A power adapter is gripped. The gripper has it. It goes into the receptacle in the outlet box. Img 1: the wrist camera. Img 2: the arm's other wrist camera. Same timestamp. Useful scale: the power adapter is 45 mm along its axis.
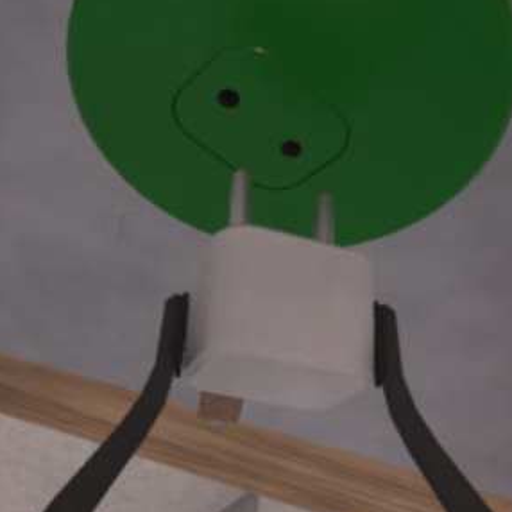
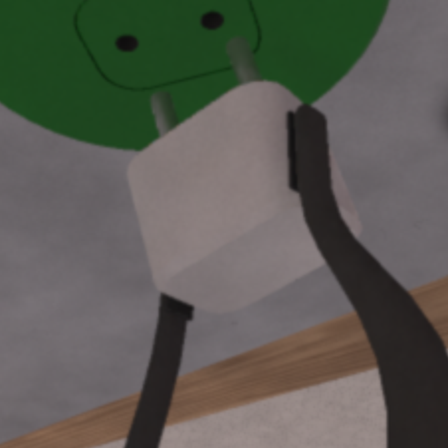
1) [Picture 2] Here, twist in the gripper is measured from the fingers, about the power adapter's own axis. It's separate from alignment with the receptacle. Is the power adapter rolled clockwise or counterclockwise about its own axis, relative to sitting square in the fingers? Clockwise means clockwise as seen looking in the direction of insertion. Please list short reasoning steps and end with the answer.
Across its tip, its midline runs from (152, 102) to (245, 36)
Square in the fingers, that would run from (167, 109) to (230, 28)
So it's rolled about 21° clockwise
Answer: Clockwise
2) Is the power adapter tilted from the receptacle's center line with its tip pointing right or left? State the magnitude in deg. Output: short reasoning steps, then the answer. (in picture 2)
Tip at (197, 70)
30 mm back along its center line: (237, 194)
If it were straight, that would be at (204, 194)
The difference has a component of 34.2 px right
At about 5.63 px/mm, that's 34.2 / 5.63 = 6.1 mm
Its rear end leans asin(6.1 / 30) = 12° that way, so its tip points left
Answer: Left, 12 deg
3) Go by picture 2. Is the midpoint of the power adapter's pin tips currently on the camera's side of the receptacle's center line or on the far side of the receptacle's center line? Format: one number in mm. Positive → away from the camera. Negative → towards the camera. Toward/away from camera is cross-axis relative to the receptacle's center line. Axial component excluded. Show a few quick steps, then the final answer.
Picture 2: tip at (197, 70), receptacle at (169, 32)
Picture 1: tip at (284, 185), receptacle at (260, 124)
Let g be the gap along the axis, d the offset away from picture 2's camera, and s the offset to the right in picture 2
s ≈ 5.4 mm
In picture 2 it looks 7.4 mm out along the axis: 0.68 g + 0.73 d - 0.02 s = 7.4
In picture 1 it looks 7.0 mm across the axis (right is positive): -0.78 d + 0.63 s = 7.0
Solving: g = 16.0 mm, d = -4.6 mm
Answer: -4.6
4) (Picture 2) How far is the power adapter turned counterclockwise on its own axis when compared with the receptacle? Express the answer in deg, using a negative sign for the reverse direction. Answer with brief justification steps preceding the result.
Across its tip, its midline runs from (152, 102) to (245, 36)
Matched to the receptacle, that would run from (142, 92) to (252, 48)
So it's rolled about 19° counterclockwise
Answer: 19
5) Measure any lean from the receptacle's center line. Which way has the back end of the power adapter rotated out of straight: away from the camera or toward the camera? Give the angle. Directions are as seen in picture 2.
Away from the camera, 3°
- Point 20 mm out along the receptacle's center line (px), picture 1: (250, 188)
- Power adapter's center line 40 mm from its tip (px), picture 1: (277, 361)
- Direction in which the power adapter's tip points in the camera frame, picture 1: [0.06, -0.93, 0.37]
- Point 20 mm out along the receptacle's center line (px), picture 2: (171, 103)
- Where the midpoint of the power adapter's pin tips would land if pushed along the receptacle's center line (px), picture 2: (194, 13)
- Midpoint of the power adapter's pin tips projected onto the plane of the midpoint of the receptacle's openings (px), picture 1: (291, 134)
